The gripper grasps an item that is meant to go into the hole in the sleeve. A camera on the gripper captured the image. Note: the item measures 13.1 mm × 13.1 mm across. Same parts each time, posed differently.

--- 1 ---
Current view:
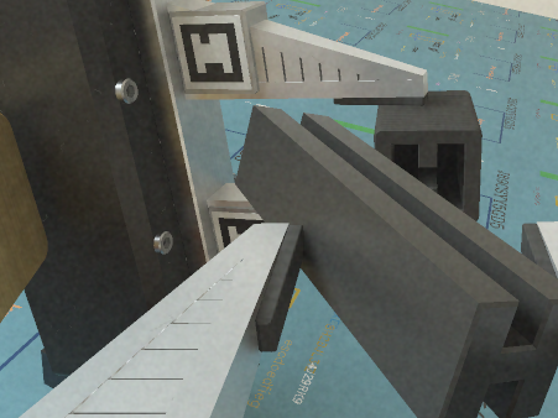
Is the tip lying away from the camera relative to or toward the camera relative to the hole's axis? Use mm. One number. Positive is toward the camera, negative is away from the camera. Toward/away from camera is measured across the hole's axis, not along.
+6.2
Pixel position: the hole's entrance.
(427, 178)
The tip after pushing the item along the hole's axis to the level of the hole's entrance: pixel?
(294, 122)
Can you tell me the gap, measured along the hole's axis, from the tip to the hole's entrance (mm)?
12.3

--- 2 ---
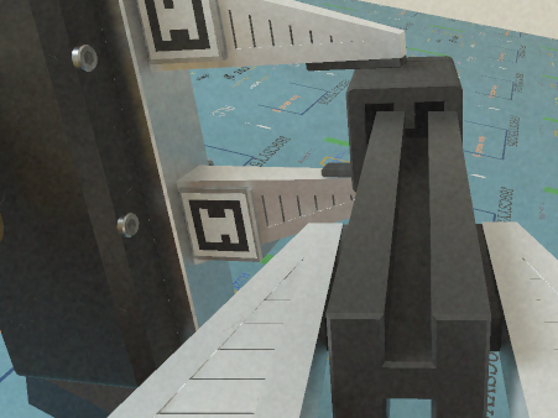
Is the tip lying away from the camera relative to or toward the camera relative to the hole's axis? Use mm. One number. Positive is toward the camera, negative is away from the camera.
-0.5
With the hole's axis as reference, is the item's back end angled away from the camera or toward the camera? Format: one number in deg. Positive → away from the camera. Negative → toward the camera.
0.0
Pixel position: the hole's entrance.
(405, 141)
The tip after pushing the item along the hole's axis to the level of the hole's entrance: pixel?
(416, 143)
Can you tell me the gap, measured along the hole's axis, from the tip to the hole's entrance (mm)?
2.3

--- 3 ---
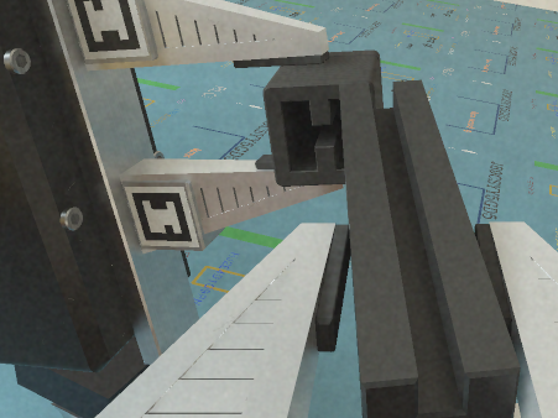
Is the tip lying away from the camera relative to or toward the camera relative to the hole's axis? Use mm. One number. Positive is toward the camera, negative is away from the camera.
+8.8
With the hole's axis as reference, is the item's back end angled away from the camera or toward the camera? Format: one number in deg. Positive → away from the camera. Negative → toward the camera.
+6.5
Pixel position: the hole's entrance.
(323, 136)
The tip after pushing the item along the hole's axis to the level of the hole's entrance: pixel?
(383, 103)
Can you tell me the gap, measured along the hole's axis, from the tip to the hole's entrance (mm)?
7.5

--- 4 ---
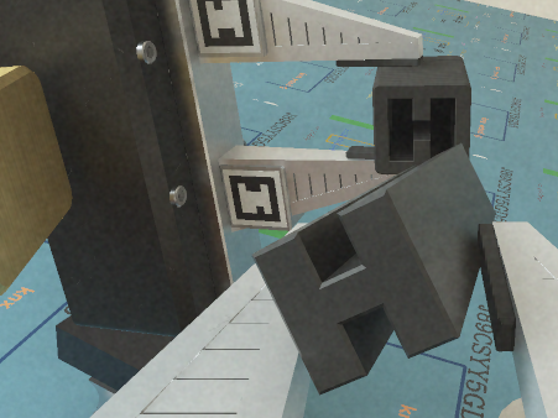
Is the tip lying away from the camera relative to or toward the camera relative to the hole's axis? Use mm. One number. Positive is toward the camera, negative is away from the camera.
-3.4
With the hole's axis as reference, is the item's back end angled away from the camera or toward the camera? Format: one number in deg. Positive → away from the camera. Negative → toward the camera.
-18.2
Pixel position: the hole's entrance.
(421, 130)
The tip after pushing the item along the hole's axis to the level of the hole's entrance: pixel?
(439, 145)
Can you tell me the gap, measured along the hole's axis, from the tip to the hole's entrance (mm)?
22.6

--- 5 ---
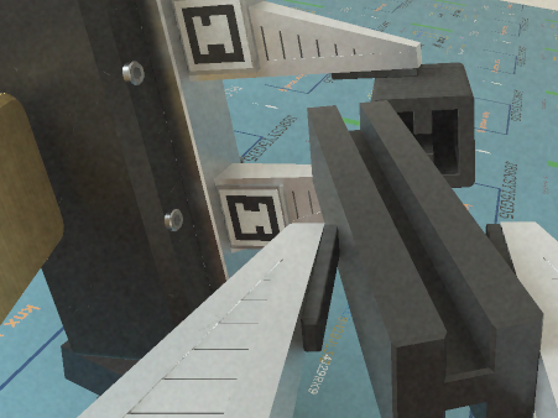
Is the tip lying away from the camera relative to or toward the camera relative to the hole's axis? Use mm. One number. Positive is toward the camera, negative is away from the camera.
+5.9
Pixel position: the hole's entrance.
(423, 144)
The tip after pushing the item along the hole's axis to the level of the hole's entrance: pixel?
(356, 110)
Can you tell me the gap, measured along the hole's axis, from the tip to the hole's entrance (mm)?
15.6

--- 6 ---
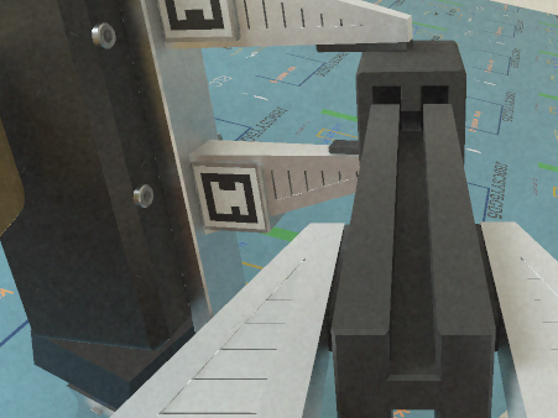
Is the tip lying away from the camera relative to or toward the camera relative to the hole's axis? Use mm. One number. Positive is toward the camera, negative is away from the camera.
0.0
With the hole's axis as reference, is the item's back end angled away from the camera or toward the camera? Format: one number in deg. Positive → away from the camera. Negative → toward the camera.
0.0
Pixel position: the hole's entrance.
(411, 122)
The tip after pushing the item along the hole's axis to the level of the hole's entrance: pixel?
(411, 122)
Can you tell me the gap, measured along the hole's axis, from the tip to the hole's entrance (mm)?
9.2

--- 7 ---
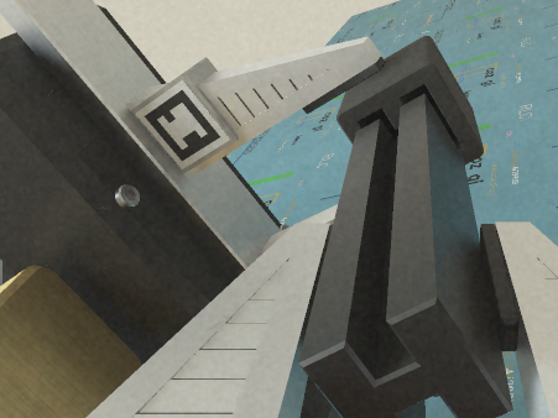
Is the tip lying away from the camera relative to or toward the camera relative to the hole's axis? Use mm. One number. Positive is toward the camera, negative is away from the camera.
-0.1
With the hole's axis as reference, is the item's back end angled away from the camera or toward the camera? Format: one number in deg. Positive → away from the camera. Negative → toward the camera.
-0.2
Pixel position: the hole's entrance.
(410, 135)
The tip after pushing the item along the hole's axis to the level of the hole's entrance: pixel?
(410, 135)
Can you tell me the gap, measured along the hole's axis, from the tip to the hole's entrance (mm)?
4.1

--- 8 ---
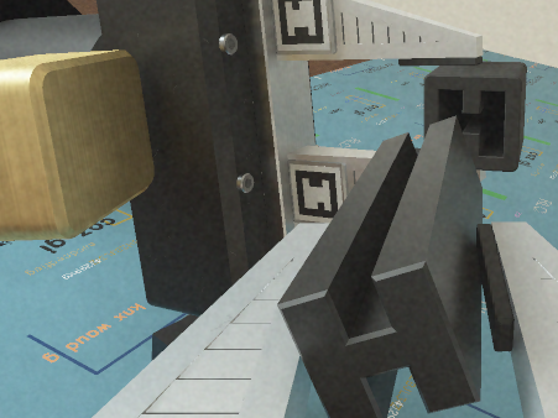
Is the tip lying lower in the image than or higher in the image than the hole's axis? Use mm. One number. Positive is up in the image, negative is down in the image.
-2.0
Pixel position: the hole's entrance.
(470, 123)
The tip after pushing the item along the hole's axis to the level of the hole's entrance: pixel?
(453, 132)
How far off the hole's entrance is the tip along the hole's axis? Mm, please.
Unclear when looking along the axis: about 21 to 35 mm. A side view would settle it.
